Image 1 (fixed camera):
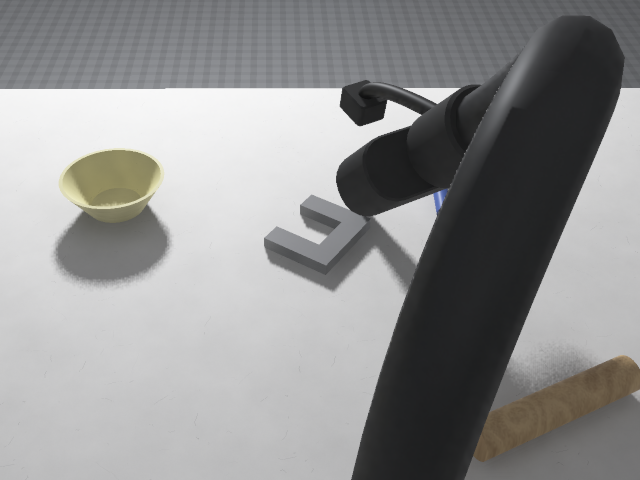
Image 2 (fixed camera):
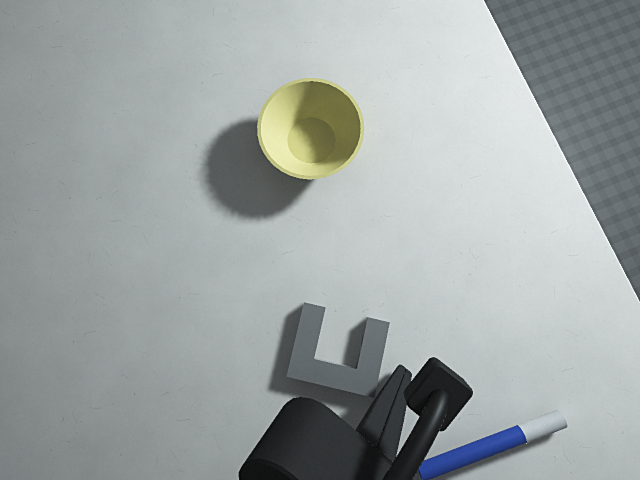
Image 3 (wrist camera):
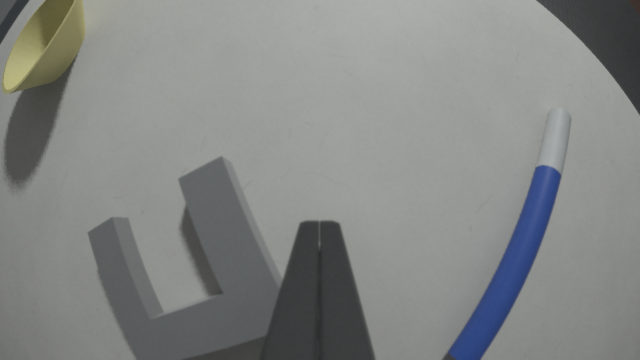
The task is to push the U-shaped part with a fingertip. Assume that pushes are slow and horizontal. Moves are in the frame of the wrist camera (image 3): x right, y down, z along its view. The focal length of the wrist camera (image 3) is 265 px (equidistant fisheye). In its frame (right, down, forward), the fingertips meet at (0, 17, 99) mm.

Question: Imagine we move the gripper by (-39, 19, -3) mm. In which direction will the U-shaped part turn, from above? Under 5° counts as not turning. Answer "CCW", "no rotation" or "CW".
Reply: no rotation

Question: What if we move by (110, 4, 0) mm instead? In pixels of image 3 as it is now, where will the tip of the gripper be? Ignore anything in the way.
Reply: (540, 221)

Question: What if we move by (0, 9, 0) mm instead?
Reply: (319, 247)

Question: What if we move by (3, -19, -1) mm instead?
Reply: (327, 172)
